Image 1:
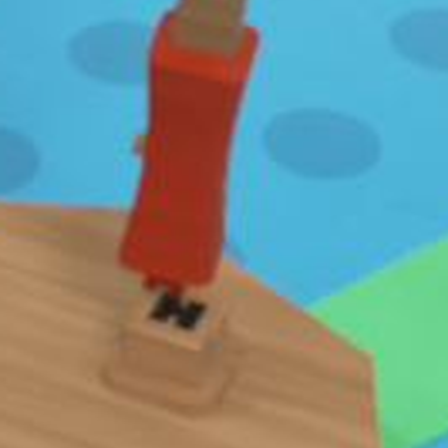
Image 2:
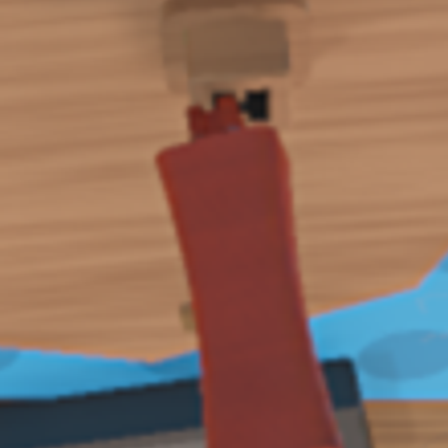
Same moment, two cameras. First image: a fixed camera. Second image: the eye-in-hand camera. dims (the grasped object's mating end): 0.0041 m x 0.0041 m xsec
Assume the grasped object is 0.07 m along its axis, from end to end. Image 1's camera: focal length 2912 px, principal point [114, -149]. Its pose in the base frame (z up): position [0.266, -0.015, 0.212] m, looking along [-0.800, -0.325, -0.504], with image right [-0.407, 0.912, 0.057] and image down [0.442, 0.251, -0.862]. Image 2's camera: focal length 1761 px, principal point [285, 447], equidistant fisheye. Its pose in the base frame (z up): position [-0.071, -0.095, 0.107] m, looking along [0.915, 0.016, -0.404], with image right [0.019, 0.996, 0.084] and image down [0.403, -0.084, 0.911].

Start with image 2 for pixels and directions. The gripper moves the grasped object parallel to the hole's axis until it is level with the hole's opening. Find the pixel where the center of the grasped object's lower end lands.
[213, 95]
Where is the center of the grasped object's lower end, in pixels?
[214, 112]
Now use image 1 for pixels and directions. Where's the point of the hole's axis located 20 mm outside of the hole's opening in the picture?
[192, 151]
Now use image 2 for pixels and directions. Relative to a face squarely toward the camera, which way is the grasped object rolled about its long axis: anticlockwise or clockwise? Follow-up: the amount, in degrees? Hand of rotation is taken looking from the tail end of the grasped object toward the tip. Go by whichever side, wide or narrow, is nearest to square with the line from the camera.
Can't tell exactly from this view: somewhere between 22 degrees clockwise and 12 degrees anticlockwise. I'd look again from closer, or from another side.
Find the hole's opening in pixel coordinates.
[241, 107]
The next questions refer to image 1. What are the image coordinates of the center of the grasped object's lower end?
[166, 281]
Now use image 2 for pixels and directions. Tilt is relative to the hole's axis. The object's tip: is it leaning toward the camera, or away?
toward
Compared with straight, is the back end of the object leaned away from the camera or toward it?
Away from the camera
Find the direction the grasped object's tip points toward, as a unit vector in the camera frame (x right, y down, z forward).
[-0.17, -0.93, 0.33]
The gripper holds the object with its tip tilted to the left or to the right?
The tip is tilted to the left.
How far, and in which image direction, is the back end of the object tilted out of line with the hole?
5° to the right
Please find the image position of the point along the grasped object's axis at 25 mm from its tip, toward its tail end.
[266, 396]
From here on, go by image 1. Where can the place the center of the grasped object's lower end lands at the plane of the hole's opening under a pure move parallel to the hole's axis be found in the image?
[165, 294]
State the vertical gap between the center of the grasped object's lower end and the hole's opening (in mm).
2 mm
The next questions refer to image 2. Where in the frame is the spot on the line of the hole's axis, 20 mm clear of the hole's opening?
[260, 320]
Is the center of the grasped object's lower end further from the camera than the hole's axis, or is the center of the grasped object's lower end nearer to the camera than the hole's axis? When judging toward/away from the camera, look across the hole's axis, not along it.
Nearer
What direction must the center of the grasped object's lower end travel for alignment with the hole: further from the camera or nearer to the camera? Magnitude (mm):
Further, 2 mm
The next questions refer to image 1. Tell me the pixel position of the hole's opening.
[178, 311]
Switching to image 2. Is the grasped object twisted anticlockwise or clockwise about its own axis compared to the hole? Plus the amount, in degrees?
Unclear from this view: probably between 0 degrees and 28 degrees anticlockwise. A closer look or another angle would help.
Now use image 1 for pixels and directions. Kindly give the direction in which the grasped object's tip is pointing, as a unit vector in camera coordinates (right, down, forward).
[-0.11, 0.80, 0.59]
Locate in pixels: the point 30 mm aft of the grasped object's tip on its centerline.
[202, 57]
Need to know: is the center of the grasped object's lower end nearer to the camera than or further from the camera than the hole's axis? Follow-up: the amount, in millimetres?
Further, 3 mm
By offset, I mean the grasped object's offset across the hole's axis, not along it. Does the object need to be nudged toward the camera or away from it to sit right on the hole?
Toward it
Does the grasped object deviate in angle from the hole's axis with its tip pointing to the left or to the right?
Left
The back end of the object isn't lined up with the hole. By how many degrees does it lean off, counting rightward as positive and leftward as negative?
+3°
